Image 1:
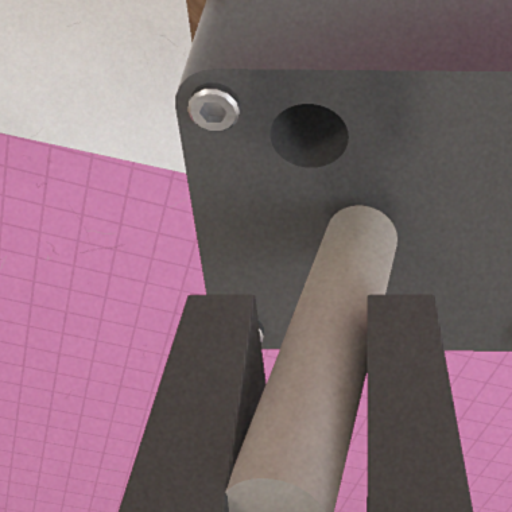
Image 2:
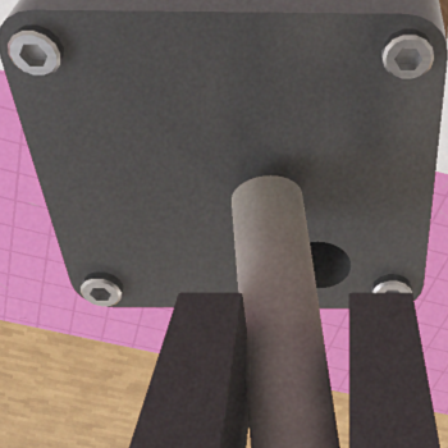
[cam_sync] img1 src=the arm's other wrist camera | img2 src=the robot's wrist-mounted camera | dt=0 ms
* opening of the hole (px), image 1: (309, 136)
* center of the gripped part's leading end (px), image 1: (361, 236)
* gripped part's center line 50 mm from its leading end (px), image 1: (280, 498)
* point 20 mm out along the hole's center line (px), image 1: (300, 233)
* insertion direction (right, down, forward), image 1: [0.00, -0.65, 0.76]
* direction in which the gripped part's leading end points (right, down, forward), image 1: [0.15, -0.48, 0.87]
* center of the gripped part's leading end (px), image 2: (267, 198)
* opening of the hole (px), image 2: (318, 265)
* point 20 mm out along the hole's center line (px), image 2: (314, 360)
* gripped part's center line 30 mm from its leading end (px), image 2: (287, 380)
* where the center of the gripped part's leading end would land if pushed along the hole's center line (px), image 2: (268, 188)
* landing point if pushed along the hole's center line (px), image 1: (362, 225)
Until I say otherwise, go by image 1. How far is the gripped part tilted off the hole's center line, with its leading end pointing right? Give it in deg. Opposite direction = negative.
9
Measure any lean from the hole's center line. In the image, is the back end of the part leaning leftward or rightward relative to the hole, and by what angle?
Leftward, 9°
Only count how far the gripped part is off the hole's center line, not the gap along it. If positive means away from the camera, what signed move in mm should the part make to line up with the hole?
-16.1 mm
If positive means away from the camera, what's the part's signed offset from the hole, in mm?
+16.1 mm
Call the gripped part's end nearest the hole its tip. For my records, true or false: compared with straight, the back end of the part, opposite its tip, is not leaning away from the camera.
True
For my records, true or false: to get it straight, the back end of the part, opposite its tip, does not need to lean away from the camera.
False
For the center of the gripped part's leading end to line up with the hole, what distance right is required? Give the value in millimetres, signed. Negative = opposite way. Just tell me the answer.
-8.2
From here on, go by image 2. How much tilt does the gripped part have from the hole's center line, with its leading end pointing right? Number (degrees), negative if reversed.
-10
